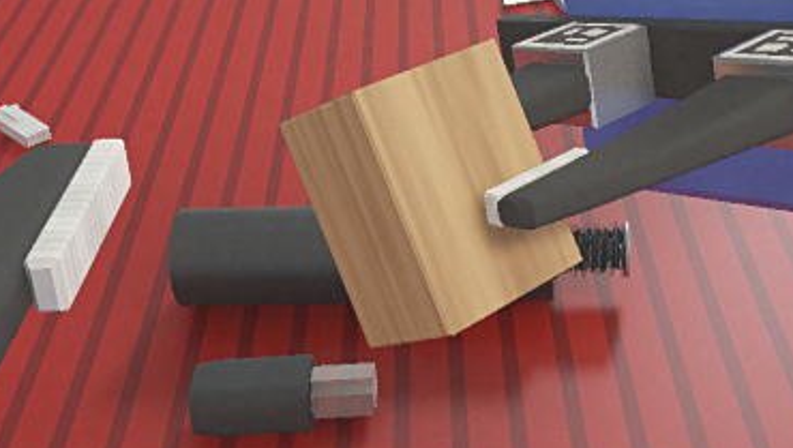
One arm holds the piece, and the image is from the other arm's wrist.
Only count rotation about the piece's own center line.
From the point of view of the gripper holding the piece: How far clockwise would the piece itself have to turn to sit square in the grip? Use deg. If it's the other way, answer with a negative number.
-18
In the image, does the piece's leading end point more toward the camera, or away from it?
Toward
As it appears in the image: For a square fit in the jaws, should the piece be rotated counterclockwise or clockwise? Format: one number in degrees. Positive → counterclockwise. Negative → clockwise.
-18
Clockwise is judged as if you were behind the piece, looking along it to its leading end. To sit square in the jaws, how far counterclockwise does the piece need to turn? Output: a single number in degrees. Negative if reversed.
18
